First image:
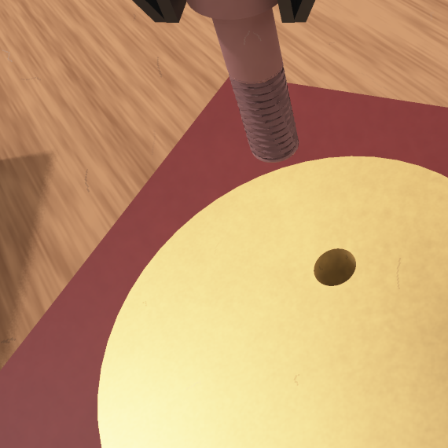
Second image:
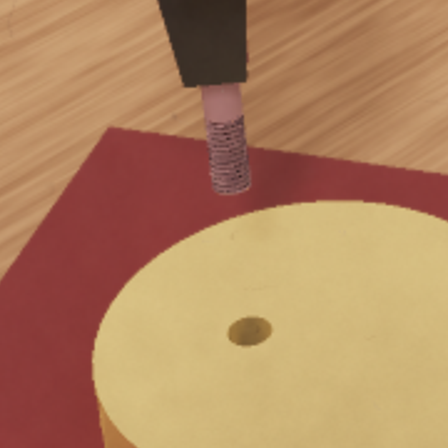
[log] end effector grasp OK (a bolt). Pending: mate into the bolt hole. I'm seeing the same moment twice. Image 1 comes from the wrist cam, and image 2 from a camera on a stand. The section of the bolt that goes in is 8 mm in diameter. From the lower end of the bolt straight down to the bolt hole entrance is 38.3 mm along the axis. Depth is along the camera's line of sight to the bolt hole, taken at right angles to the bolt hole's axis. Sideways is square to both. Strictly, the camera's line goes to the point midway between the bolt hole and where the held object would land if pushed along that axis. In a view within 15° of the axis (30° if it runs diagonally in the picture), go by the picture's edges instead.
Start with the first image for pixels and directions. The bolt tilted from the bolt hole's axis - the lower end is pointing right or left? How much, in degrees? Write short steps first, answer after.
Lower end at (275, 146)
20 mm back along its center line: (249, 43)
If it were straight, that would be at (224, 45)
The difference has a component of 23.4 px right
At about 7.43 px/mm, that's 23.4 / 7.43 = 3.1 mm
Its top leans asin(3.1 / 20) = 9° that way, so its lower end points left
Final answer: 9° left
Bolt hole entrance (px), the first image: (334, 266)
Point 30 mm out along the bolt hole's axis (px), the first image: (291, 179)
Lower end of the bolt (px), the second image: (232, 186)
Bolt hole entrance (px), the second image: (249, 331)
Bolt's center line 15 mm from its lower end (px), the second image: (224, 120)
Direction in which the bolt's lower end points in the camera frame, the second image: [0.03, 0.92, 0.40]
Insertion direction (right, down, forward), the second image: [-0.01, 0.84, 0.54]
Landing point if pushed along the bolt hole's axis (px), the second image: (249, 331)
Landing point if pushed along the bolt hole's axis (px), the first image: (334, 266)
